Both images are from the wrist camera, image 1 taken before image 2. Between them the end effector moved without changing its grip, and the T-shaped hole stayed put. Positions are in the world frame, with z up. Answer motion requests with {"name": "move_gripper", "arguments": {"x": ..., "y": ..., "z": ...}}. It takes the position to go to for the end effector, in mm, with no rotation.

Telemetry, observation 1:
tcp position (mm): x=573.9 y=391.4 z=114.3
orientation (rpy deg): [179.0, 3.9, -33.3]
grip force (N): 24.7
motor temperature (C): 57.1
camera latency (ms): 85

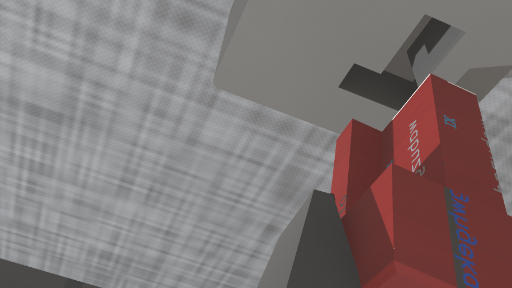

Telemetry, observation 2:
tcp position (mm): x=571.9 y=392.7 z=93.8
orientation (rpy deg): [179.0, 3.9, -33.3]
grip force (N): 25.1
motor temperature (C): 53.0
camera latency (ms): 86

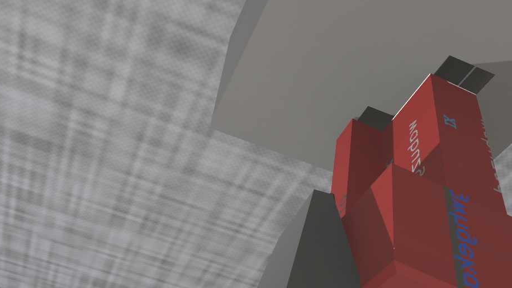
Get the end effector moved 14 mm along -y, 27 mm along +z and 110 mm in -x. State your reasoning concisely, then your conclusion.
Now at x=571.9 y=392.7 z=93.8
Move by x=-110.0 y=-14.0 z=27.0
x: 571.9 - 110.0 = 461.9
y: 392.7 - 14.0 = 378.7
z: 93.8 + 27.0 = 120.8
=> {"name": "move_gripper", "arguments": {"x": 461.9, "y": 378.7, "z": 120.8}}
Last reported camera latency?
86 ms
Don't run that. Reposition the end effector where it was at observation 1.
{"name": "move_gripper", "arguments": {"x": 573.9, "y": 391.4, "z": 114.3}}
